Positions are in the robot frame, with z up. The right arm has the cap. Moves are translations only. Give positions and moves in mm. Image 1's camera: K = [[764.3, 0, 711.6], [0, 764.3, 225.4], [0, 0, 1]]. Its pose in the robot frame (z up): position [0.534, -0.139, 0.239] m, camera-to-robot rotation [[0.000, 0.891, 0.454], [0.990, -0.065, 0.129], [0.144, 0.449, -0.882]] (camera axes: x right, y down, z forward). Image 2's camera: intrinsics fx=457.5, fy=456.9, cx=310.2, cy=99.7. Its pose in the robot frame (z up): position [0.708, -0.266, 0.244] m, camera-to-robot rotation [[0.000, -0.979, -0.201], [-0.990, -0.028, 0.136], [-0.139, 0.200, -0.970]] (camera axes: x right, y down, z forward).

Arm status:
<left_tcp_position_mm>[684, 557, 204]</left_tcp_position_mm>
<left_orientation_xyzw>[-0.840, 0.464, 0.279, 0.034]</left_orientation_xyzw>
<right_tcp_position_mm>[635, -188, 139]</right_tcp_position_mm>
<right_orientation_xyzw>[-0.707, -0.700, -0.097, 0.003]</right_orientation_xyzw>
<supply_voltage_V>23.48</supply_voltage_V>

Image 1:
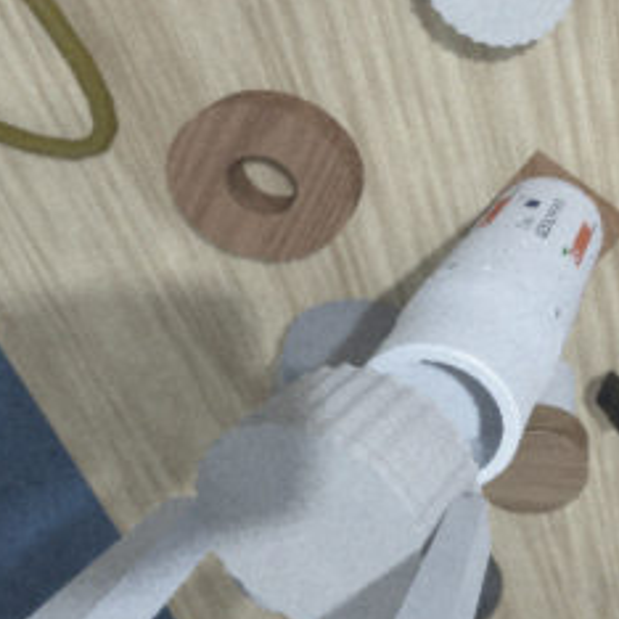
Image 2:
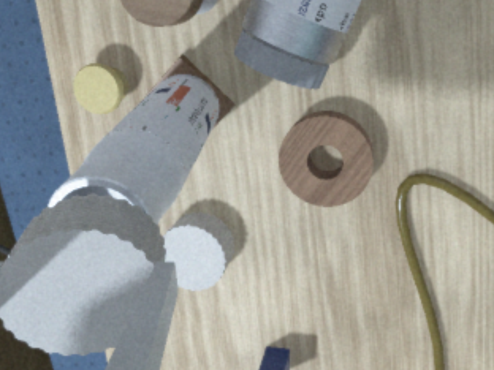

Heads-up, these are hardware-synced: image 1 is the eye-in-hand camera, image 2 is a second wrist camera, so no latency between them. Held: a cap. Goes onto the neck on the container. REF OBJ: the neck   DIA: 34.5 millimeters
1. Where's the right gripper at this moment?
[635, -188, 139]
